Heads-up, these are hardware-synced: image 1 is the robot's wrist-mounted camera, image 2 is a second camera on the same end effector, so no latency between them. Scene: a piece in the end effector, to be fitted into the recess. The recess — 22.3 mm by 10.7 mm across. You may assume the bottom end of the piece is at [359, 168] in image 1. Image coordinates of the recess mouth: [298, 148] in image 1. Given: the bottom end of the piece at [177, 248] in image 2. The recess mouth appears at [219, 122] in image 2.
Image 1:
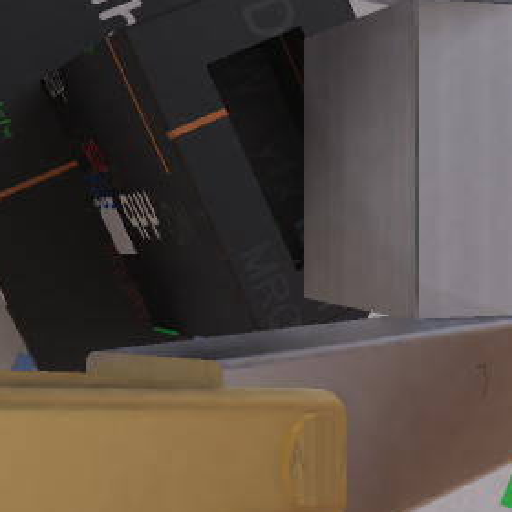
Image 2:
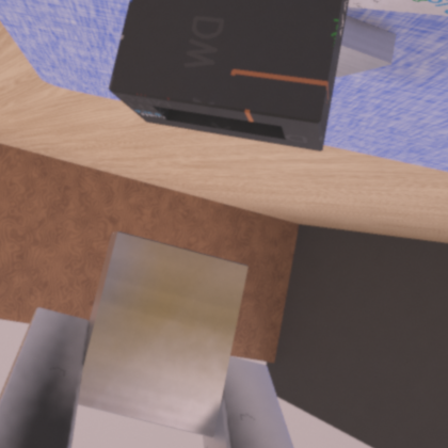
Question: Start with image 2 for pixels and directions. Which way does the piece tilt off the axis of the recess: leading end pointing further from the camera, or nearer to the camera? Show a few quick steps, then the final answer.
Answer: If it were straight, the piece would be seen about 90° from end-on
It's seen about 87° from end-on
Its tail end leans 90 - 87 = 3° nearer to the camera, so its leading end points further from the camera
=> further

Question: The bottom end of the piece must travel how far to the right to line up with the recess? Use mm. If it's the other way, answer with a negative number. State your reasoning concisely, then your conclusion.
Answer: Leading end at [177, 248], recess at [219, 122]
Gap along the axis ≈ 22.8 mm
Pushed straight in, it lands at [205, 116]
Its miss has a component of 15.6 px to the left
Scale that way ≈ 5.81 px/mm
Offset = 15.6 / 5.81 = 2.7 mm
=> 2.7

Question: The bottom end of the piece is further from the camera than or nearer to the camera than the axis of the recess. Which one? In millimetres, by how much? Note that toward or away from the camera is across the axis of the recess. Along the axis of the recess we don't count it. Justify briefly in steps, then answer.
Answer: Image 2: leading end at [177, 248], recess at [219, 122]
Image 1: leading end at [359, 168], recess at [298, 148]
Let g be the gap along the axis, d the offset away from image 2's camera, and s the offset to the right in image 2
s ≈ -2.7 mm
In image 2 it looks 21.7 mm out along the axis: 0.98 g + 0.2 d = 21.7
In image 1 it looks 4.6 mm out along the axis: 0.34 g + 0.94 d = 4.6
Solving: g = 22.8 mm, d = -3.4 mm
=> 3.4 mm nearer

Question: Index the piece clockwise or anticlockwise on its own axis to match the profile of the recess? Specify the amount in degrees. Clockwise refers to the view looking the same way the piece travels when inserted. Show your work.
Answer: Across its leading end, its midline runs from [114, 231] to [239, 264]
Matched to the recess, that would run from [117, 233] to [241, 263]
So it's rolled about 24° clockwise
=> 24° anticlockwise

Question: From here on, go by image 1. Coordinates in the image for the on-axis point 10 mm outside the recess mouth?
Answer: [334, 141]

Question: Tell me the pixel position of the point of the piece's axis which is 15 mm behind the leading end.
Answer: [424, 164]

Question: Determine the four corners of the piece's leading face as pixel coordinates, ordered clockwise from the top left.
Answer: [302, 39], [413, 44], [413, 293], [303, 297]

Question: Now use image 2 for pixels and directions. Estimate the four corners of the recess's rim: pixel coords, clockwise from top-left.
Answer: [152, 105], [281, 126], [286, 139], [167, 120]

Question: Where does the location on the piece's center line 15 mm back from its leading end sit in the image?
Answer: [156, 341]

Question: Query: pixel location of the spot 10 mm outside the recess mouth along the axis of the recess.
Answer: [208, 178]

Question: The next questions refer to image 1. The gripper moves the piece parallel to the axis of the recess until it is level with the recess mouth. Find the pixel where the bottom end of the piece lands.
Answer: [273, 180]
